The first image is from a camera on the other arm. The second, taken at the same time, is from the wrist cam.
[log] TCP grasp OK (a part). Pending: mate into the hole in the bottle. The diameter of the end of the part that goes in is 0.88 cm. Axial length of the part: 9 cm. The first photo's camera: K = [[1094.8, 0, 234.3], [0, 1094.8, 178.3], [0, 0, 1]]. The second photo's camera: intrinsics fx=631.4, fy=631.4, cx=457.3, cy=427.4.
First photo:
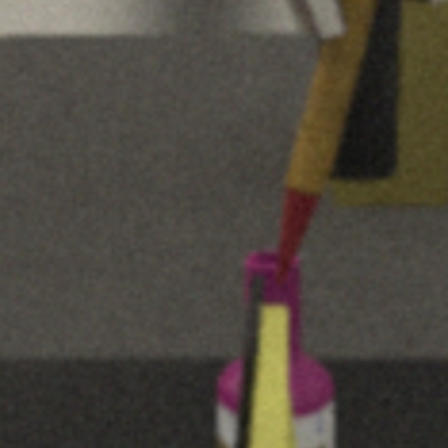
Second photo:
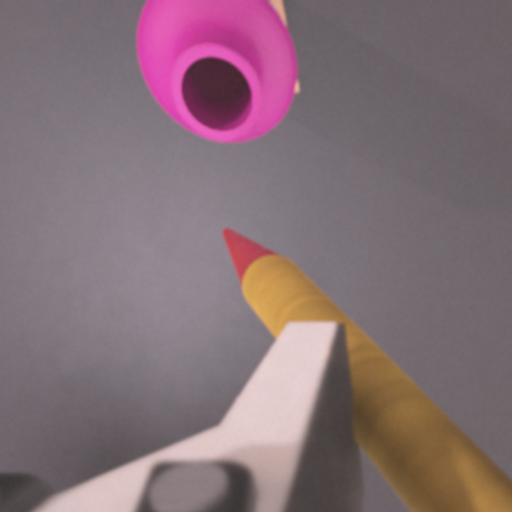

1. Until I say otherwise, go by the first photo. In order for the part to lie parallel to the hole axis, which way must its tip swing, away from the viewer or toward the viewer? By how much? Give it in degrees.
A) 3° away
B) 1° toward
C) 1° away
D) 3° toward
A
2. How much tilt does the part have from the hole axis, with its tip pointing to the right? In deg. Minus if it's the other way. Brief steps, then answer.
Tip at [278, 284]
50 mm back along its center line: [333, 80]
If it were straight, that would be at [274, 75]
The difference has a component of 60.1 px to the right
At about 4.4 px/mm, that's 60.1 / 4.4 = 13.7 mm
Its back end leans asin(13.7 / 50) = 16° that way, so its tip points to the left
Final answer: -16
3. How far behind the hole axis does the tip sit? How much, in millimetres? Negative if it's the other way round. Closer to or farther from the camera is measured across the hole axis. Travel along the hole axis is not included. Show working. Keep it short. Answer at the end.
Tip at [278, 284], hole at [271, 258]
Gap along the axis ≈ 0.4 mm
Pushed straight in, it lands at [278, 286]
Its miss has a component of 28.2 px toward the viewer
Scale that way ≈ 1.27 px/mm
Offset = 28.2 / 1.27 = 22.2 mm
Final answer: -22.2
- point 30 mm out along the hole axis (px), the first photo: [269, 143]
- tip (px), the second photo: [227, 232]
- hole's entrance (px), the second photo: [217, 95]
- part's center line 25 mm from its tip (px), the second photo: [273, 285]
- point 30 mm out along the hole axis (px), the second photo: [213, 140]
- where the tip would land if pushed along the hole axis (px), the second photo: [227, 232]
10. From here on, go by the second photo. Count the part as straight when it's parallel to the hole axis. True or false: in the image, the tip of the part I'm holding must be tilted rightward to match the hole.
True
